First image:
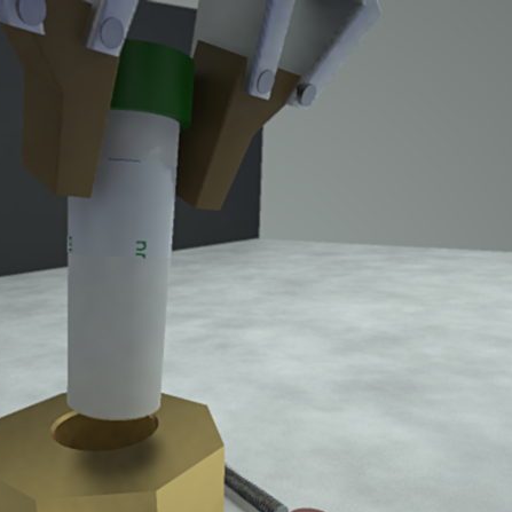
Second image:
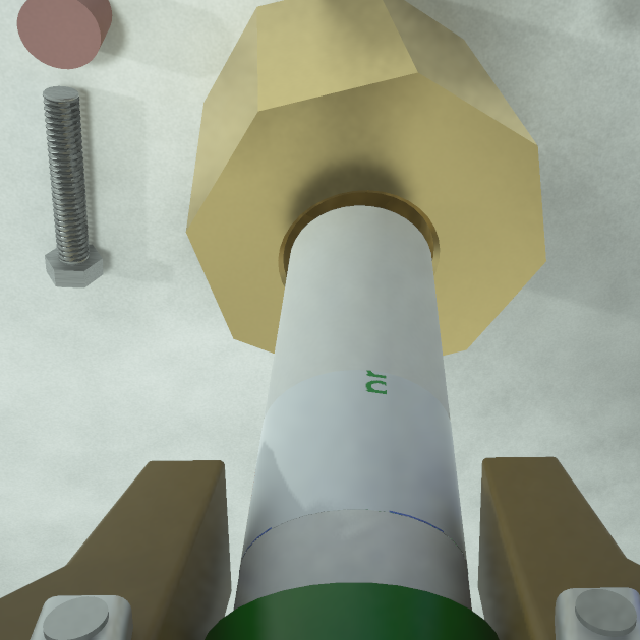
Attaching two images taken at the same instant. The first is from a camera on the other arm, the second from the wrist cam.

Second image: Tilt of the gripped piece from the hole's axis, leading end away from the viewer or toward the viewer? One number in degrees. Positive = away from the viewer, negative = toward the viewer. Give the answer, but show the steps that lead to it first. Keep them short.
If it were straight, the gripped piece would be seen about 37° from end-on
It's seen about 36° from end-on
Its back end leans 37 - 36 = 1° toward the viewer, so its leading end points away from the viewer
=> 1
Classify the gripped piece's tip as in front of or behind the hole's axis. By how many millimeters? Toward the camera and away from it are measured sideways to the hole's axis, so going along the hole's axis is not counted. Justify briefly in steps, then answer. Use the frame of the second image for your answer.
The second image: leading end at (361, 263), hole at (360, 260)
The first image: leading end at (113, 405), hole at (104, 425)
Let g be the gap along the axis, d the offset away from the second image's camera, and s the offset to the right in the second image
s ≈ 0.1 mm
In the second image it looks 0.5 mm out along the axis: 0.6 g + 0.8 d = 0.5
In the first image it looks 5.3 mm out along the axis: 0.91 g + 0.33 d - 0.26 s = 5.3
Solving: g = 7.7 mm, d = -5.2 mm
=> In front, 5.2 mm
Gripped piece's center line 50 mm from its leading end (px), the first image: (120, 217)
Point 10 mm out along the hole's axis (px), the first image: (101, 394)
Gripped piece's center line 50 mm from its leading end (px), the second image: (356, 492)
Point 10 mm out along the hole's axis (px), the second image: (366, 291)
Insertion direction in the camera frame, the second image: [-0.15, -0.58, 0.80]
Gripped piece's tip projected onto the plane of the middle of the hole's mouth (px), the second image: (356, 239)
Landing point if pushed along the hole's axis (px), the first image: (115, 430)
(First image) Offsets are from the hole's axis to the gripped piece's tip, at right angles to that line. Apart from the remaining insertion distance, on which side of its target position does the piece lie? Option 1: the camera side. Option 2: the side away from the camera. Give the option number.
1
